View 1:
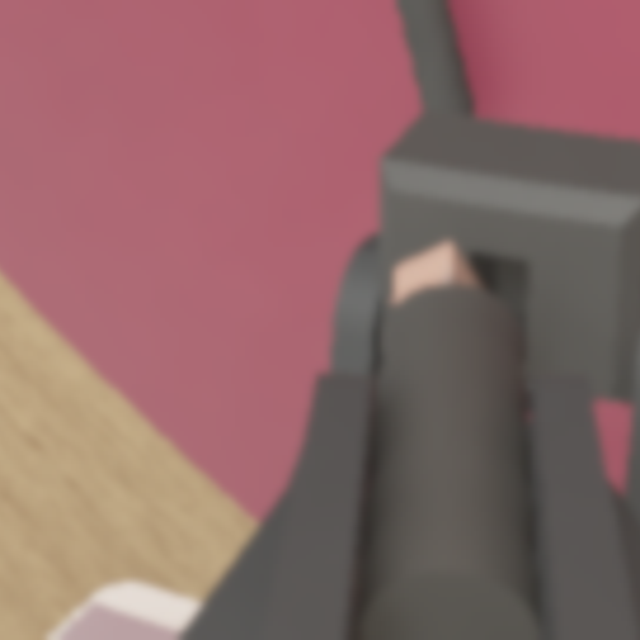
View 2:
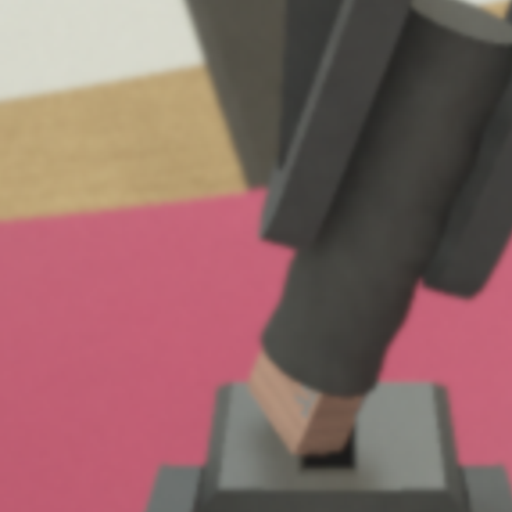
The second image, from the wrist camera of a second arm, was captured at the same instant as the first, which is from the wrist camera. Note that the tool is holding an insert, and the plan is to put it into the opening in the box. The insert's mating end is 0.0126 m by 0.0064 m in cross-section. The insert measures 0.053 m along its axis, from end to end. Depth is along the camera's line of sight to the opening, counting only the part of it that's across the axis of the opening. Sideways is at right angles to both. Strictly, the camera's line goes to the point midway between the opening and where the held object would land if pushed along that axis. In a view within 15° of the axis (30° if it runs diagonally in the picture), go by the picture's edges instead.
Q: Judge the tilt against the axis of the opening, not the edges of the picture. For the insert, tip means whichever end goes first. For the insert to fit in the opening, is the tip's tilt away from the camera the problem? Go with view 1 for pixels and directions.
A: Yes
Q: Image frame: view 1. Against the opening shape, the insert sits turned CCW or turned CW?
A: CCW
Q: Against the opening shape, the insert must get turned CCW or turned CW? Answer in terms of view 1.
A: CW
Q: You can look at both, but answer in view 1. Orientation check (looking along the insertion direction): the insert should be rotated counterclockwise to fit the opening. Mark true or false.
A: False
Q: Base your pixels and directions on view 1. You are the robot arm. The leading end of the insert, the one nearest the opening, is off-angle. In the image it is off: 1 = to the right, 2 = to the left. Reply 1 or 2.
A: 2
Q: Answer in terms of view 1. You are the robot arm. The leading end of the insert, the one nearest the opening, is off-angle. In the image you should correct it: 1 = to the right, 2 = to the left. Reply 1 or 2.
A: 1
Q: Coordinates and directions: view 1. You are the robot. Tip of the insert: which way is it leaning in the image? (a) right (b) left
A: b
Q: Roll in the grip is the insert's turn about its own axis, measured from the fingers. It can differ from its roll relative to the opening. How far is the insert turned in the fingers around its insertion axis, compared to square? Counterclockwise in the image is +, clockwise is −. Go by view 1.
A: 30°
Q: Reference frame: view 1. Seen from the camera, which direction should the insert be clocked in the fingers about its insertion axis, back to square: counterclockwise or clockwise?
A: clockwise
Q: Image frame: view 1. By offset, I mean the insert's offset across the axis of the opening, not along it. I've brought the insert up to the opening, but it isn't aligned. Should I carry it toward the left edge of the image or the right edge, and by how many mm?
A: The right edge, 4 mm
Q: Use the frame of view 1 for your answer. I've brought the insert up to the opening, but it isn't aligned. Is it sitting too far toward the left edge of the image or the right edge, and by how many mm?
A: The left edge, 4 mm
